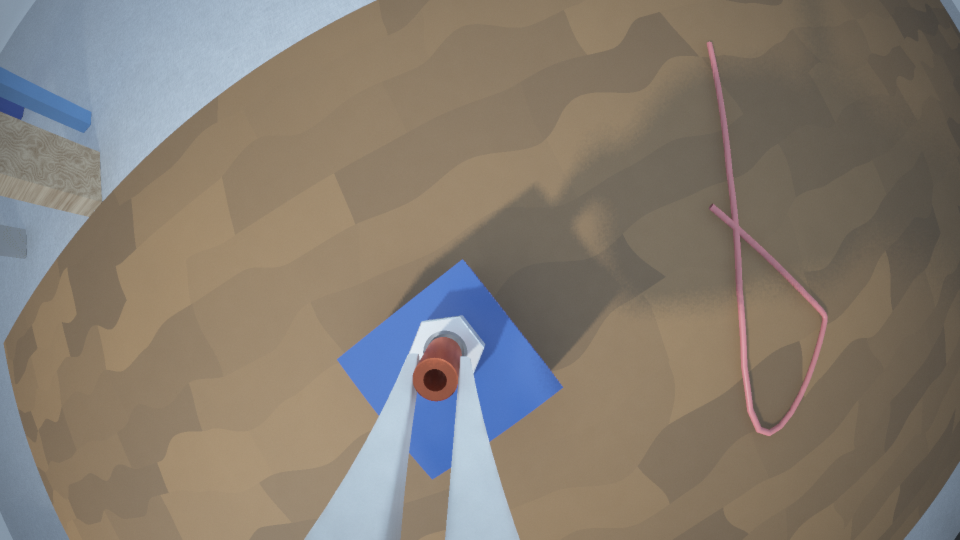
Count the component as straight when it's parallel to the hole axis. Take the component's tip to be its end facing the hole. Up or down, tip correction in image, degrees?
Down 5°
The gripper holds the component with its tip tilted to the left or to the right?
The tip is tilted to the left.
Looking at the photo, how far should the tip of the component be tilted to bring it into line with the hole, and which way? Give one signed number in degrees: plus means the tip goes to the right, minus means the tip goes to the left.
4°
